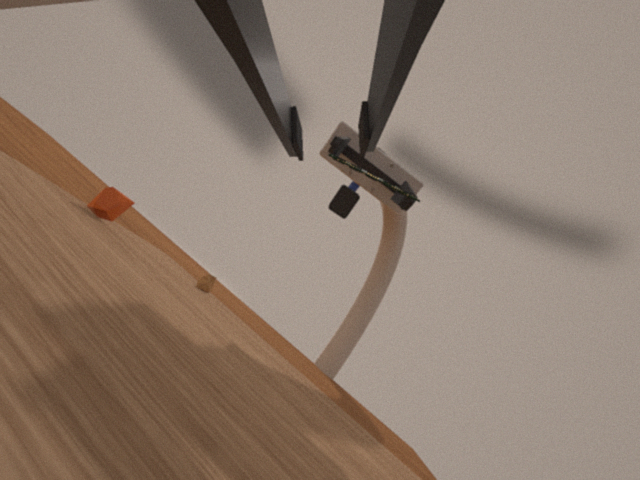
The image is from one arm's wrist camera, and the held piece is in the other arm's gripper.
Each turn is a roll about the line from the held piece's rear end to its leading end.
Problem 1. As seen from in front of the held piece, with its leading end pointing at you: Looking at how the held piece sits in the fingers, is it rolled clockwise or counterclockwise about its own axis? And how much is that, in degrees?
Counterclockwise, 10°

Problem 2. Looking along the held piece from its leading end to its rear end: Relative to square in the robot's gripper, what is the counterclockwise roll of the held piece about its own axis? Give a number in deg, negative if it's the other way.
10
